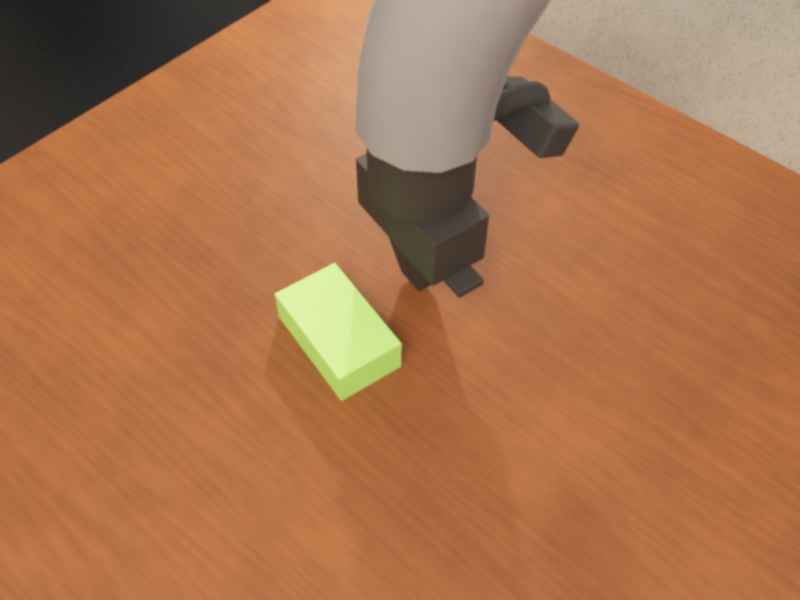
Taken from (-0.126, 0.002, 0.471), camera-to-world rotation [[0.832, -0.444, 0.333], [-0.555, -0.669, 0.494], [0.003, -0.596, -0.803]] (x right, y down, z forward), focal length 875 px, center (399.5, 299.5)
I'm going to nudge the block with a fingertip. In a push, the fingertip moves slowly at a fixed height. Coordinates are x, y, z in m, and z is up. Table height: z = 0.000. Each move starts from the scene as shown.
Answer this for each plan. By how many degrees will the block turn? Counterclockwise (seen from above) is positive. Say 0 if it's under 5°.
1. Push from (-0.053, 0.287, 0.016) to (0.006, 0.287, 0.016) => 0
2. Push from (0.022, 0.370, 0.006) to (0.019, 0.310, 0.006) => 0
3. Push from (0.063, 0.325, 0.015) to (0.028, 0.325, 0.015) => 19
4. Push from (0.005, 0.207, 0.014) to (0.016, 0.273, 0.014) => 0
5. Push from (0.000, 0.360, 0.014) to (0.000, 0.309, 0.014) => 13
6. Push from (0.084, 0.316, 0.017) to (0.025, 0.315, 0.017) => 22
